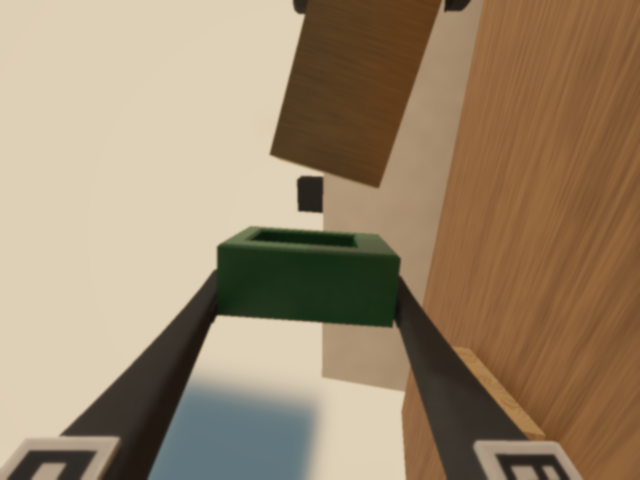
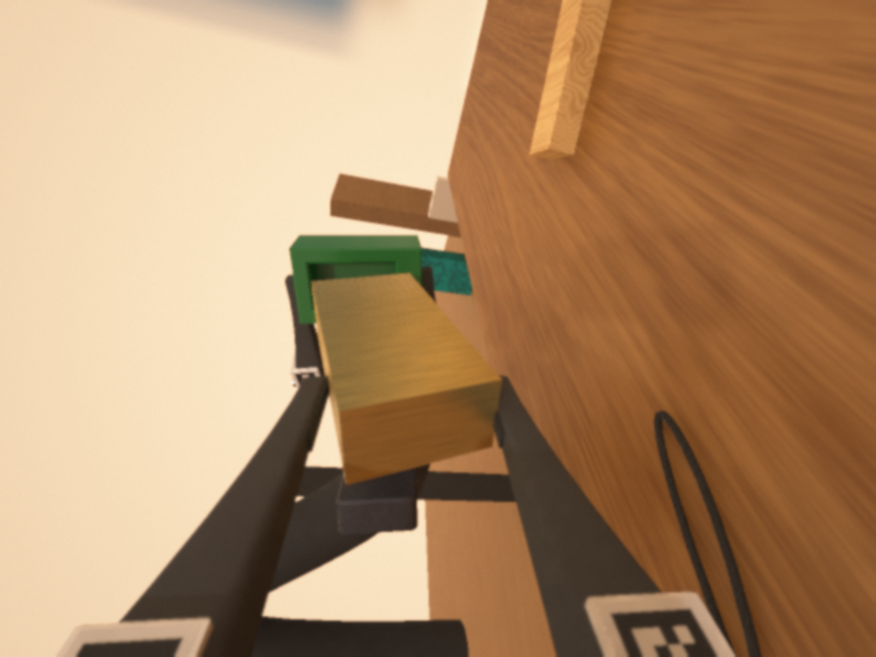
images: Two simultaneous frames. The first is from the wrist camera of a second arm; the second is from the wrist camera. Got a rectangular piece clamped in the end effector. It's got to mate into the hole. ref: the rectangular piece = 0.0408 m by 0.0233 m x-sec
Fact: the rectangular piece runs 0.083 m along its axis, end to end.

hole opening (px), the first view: (305, 237)
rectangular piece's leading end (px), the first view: (324, 173)
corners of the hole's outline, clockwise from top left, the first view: (246, 239), (261, 228), (353, 235), (359, 247)
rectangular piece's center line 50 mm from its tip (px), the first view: (364, 37)
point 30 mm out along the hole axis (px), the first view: (309, 160)
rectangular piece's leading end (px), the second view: (363, 302)
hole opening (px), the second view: (354, 286)
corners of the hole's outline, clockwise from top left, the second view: (307, 264), (395, 263), (396, 307), (313, 309)
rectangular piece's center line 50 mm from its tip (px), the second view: (392, 363)
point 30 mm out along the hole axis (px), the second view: (349, 313)
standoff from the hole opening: 25.7 mm
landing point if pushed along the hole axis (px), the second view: (366, 280)
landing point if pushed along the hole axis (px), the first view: (320, 236)
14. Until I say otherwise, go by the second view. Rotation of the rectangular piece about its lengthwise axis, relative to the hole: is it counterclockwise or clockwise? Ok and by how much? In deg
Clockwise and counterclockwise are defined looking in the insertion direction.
clockwise, 0.7°
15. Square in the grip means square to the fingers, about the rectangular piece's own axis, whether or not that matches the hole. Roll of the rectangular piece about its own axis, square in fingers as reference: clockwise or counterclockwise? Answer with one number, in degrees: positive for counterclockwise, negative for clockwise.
0.1
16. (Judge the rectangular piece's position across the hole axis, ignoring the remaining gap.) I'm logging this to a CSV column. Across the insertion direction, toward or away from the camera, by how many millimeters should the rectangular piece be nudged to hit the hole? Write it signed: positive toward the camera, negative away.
-4.0
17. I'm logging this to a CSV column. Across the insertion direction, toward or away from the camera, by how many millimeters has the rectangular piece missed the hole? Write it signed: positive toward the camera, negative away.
4.0
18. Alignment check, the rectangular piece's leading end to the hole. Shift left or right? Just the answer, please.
left
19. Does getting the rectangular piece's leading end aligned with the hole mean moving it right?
no
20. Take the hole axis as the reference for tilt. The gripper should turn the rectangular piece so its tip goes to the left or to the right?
So the tip goes to the right.
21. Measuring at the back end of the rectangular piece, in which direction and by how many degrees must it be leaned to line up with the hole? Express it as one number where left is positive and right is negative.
+12.8°
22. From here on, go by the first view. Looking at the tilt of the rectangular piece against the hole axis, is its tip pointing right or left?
left
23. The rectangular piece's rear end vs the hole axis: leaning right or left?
right
